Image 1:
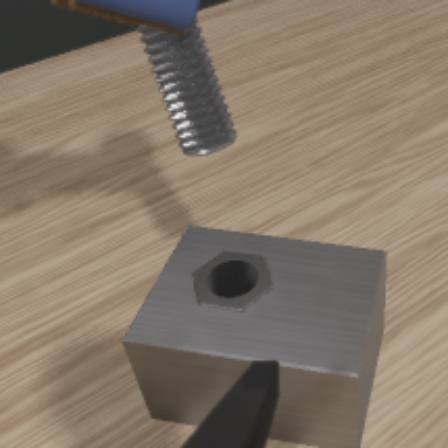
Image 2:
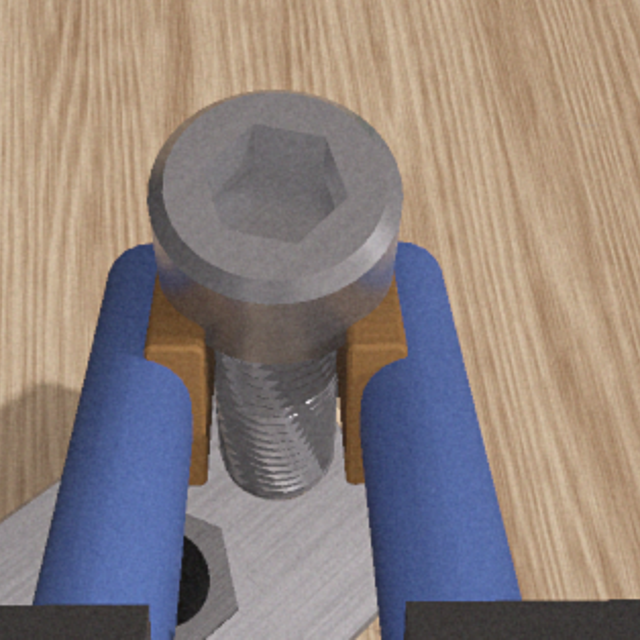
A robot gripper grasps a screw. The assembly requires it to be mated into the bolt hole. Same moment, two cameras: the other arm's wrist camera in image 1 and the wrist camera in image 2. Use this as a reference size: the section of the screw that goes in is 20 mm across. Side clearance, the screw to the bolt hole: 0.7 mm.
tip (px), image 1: (210, 145)
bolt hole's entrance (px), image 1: (232, 278)
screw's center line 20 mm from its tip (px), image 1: (190, 89)
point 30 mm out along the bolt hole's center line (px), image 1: (222, 224)
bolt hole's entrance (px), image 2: (161, 576)
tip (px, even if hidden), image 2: (276, 447)
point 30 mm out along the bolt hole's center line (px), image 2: (198, 525)
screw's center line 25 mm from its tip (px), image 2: (276, 386)
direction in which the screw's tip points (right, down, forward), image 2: [0.00, 0.56, 0.83]
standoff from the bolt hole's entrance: 69 mm
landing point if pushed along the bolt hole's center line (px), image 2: (176, 579)
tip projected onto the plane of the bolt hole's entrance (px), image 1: (235, 283)
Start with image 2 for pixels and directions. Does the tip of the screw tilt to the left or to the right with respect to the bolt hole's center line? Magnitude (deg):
18° right
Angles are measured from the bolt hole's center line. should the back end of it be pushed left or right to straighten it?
right
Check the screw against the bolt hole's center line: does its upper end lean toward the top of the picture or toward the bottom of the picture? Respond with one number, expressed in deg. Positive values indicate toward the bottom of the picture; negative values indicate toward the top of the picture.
3
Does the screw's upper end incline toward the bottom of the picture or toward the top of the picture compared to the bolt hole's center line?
down
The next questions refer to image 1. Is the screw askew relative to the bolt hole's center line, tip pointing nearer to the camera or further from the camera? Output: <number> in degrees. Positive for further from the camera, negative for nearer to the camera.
-16
